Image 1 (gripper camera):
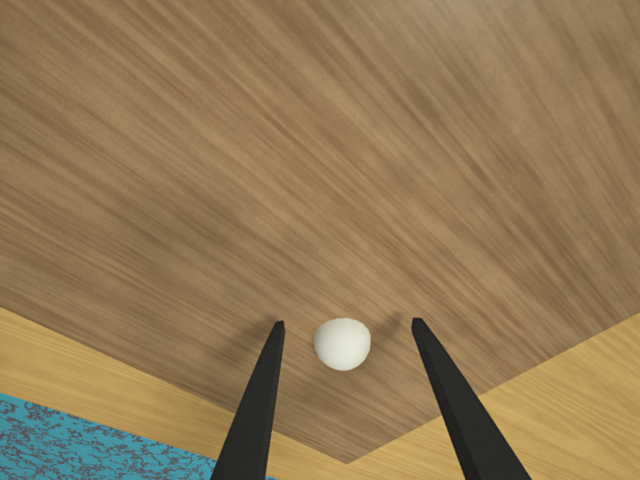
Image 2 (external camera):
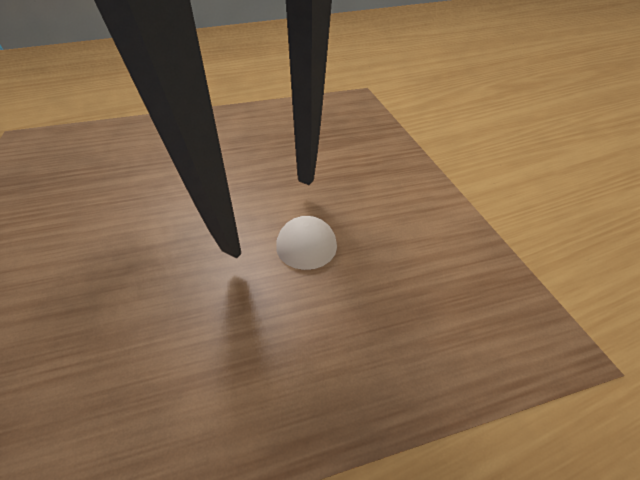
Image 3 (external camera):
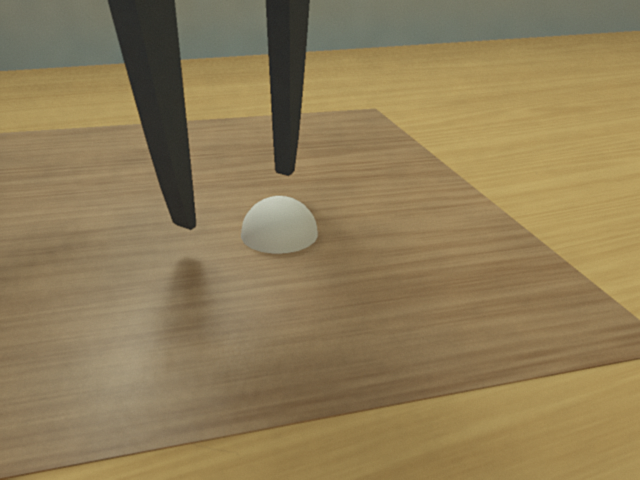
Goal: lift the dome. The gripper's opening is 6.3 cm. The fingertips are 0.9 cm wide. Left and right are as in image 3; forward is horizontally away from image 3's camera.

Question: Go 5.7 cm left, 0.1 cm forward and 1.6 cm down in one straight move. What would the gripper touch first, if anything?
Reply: The table
